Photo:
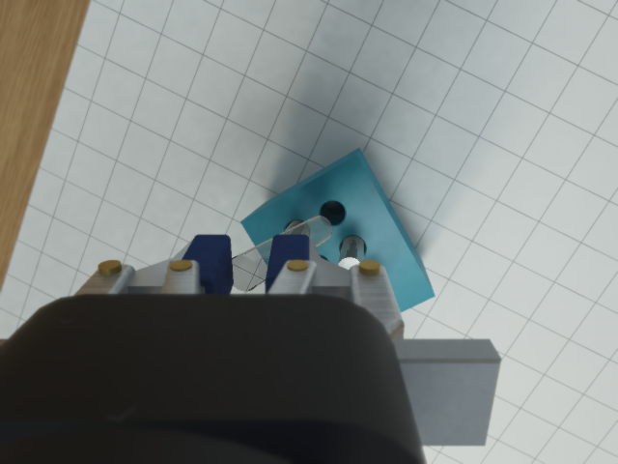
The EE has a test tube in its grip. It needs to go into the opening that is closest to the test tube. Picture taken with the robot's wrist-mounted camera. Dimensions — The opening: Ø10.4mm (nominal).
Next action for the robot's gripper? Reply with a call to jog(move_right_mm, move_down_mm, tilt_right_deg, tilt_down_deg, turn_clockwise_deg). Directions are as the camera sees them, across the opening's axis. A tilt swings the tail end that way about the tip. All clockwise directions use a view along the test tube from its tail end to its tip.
jog(1.8, 0.4, 16, 0, 0)
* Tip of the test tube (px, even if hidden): (320, 228)
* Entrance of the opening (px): (332, 213)
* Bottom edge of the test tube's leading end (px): (320, 239)
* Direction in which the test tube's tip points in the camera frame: [0.39, -0.22, 0.89]
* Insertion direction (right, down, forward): [0.12, -0.23, 0.96]
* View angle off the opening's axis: 12.0°
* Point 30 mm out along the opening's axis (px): (325, 230)
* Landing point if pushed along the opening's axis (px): (328, 212)
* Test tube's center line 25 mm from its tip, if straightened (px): (312, 247)
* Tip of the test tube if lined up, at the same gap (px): (326, 229)
